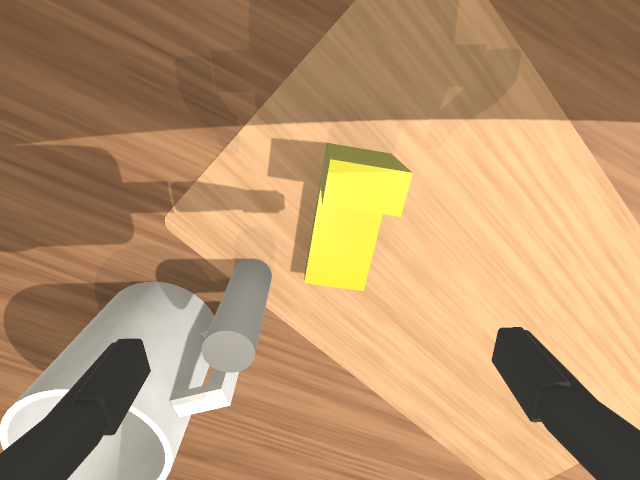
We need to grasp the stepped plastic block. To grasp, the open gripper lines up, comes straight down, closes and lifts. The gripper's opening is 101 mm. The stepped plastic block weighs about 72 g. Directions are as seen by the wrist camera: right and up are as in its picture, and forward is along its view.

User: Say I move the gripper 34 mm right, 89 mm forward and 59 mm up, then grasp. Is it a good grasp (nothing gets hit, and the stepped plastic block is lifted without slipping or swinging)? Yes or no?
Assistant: Yes

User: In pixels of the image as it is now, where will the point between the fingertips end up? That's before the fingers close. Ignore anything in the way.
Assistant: (383, 190)
